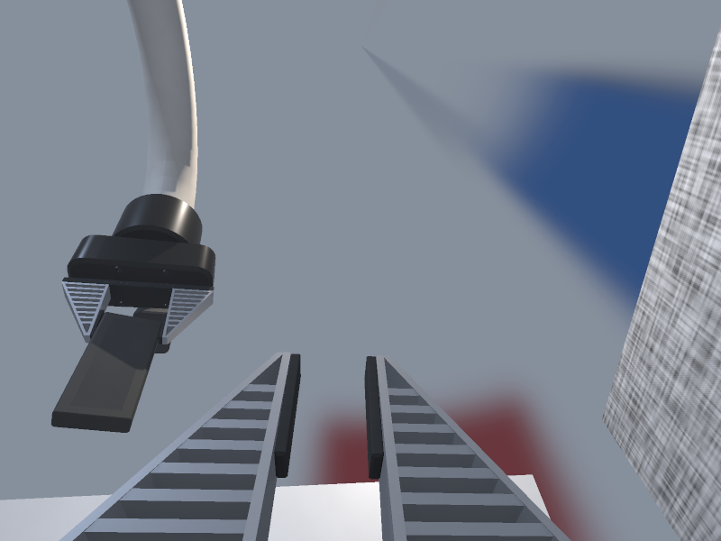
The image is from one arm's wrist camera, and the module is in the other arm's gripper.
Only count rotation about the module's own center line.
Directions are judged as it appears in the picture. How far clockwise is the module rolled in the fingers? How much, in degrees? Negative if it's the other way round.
10

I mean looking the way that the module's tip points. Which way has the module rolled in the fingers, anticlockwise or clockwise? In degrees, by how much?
anticlockwise, 10 degrees

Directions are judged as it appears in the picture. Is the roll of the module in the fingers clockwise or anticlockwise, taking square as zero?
clockwise

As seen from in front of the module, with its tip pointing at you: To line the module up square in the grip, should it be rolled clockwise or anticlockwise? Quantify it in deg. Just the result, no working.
anticlockwise, 10 degrees
